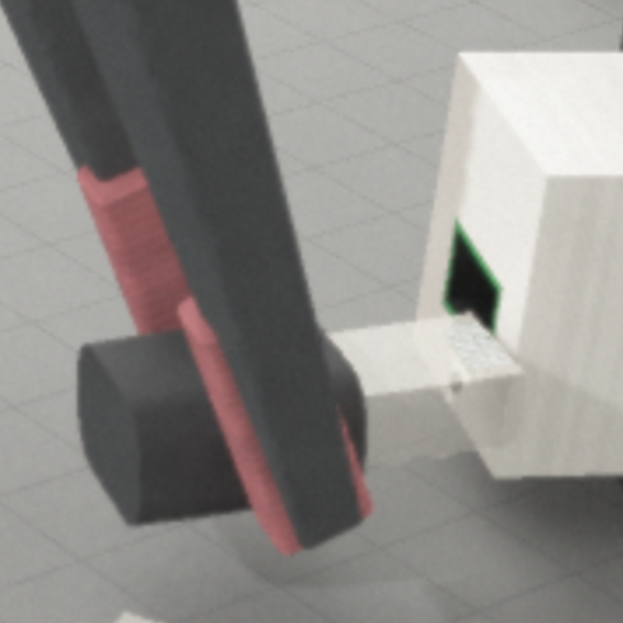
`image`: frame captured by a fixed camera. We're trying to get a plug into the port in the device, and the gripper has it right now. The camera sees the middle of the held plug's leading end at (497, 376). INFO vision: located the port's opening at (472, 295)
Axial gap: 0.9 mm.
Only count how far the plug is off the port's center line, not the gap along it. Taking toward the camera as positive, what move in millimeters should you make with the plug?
-8.7 mm

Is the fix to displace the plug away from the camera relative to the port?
Yes

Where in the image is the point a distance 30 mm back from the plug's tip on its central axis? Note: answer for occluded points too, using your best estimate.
(163, 426)

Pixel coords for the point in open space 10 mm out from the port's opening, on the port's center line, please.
(362, 297)

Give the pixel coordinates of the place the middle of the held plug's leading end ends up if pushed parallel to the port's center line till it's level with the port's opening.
(507, 376)
